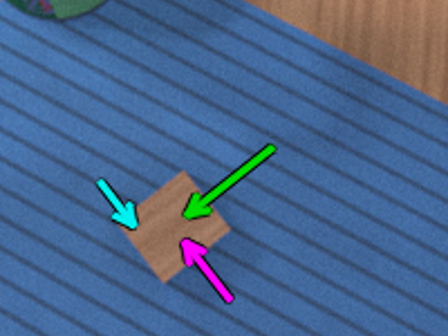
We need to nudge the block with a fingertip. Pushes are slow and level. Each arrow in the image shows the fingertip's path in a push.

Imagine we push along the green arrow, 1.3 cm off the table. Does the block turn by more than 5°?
No.
